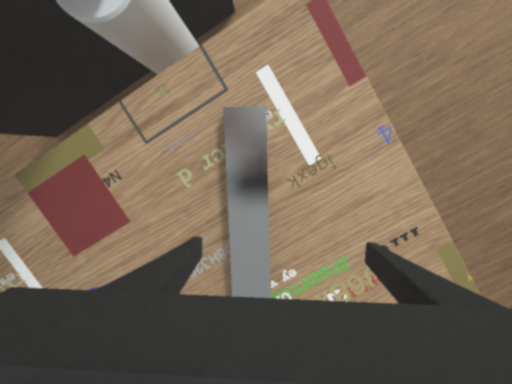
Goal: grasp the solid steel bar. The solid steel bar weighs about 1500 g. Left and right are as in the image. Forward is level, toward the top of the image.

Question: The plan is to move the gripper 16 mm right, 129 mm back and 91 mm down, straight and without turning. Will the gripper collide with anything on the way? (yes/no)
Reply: no
